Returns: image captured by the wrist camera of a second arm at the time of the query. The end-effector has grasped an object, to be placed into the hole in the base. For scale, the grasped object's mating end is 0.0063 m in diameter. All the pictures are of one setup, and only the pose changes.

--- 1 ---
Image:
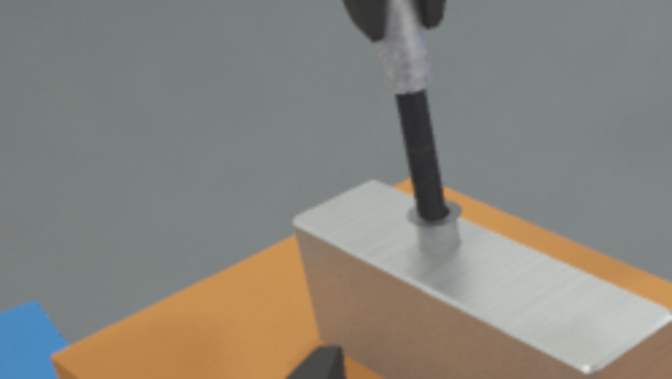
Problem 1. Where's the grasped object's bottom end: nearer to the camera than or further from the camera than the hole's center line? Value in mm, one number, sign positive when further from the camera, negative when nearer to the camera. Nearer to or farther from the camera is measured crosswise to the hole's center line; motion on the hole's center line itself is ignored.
-3.7
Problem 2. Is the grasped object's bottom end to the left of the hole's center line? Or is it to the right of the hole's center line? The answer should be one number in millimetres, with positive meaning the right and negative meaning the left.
-0.5
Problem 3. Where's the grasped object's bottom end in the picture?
[432, 217]

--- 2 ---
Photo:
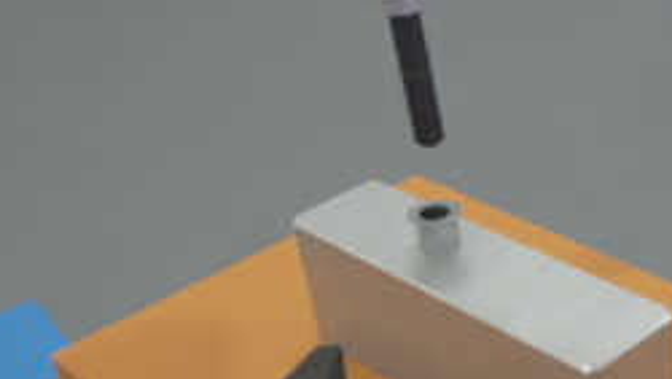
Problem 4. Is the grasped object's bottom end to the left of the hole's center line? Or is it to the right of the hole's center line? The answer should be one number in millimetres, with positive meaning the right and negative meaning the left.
1.5
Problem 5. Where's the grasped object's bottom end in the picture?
[430, 142]

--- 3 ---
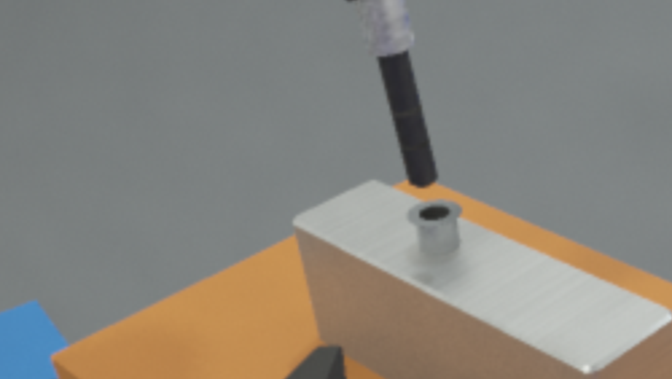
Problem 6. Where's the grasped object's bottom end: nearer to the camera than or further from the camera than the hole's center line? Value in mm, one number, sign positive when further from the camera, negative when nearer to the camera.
-6.9
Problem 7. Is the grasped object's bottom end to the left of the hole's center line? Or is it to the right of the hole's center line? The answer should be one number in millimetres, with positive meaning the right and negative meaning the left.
-1.2
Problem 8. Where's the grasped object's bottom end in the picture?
[424, 183]

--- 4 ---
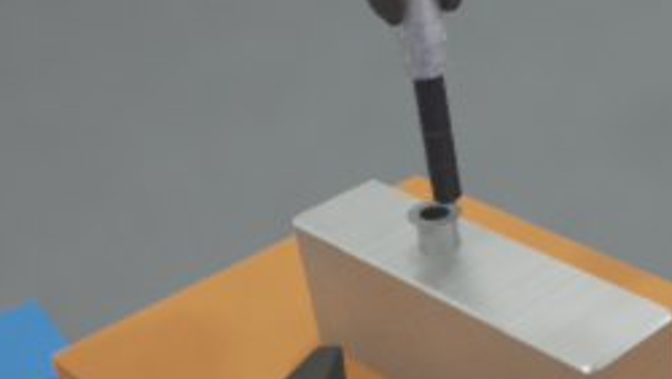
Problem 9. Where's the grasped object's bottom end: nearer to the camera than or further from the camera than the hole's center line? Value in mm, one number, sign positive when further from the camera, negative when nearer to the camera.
-3.2
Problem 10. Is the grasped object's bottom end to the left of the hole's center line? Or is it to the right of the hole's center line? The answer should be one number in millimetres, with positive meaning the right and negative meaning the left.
3.3
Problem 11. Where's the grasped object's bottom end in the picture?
[447, 199]

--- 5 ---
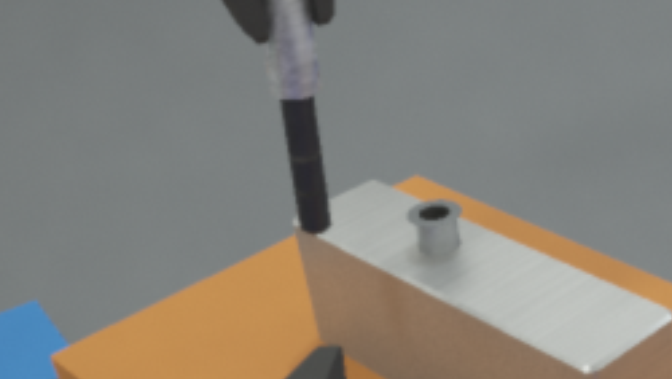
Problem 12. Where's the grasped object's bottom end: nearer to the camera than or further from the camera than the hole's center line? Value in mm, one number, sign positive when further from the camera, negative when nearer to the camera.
-16.1
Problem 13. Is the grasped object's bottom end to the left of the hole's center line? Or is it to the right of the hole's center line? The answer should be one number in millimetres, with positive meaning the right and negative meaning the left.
-24.9
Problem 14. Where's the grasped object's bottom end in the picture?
[316, 229]

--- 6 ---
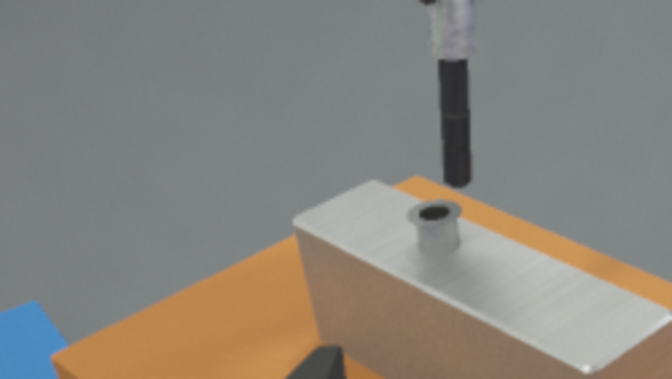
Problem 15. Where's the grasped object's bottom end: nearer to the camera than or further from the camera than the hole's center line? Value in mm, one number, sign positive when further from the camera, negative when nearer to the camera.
5.5
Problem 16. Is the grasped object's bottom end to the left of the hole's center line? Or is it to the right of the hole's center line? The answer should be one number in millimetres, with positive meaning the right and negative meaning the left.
6.0
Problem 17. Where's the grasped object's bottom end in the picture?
[457, 184]

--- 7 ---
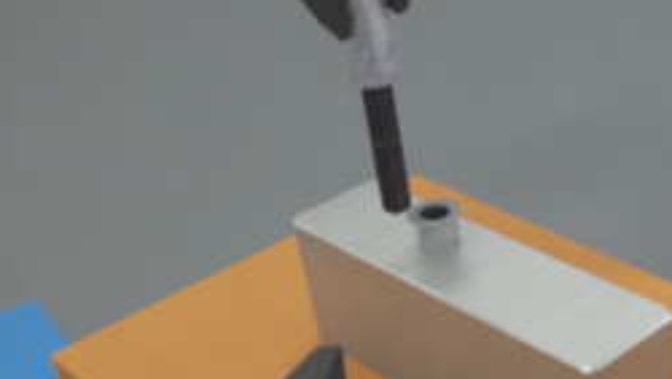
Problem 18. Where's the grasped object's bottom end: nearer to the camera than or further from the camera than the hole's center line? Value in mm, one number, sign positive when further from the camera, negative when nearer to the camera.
-2.8
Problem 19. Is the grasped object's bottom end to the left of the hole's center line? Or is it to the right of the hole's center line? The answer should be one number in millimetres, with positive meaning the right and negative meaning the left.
-7.8
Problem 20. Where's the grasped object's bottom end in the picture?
[397, 209]

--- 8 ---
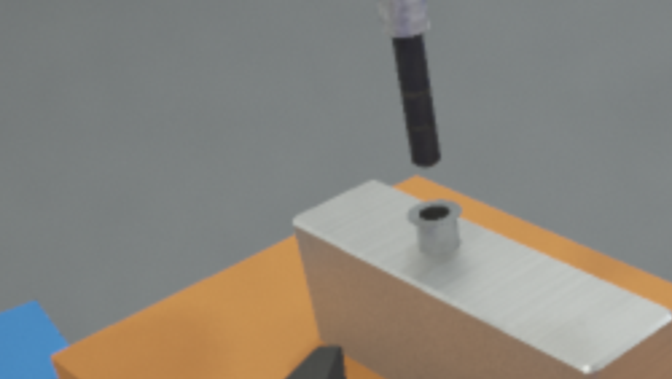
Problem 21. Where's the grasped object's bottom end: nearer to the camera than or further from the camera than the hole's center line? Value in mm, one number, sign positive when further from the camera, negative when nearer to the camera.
0.0
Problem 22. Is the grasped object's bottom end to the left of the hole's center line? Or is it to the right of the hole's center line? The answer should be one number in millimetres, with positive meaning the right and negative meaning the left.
0.0
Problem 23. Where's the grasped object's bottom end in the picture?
[426, 163]
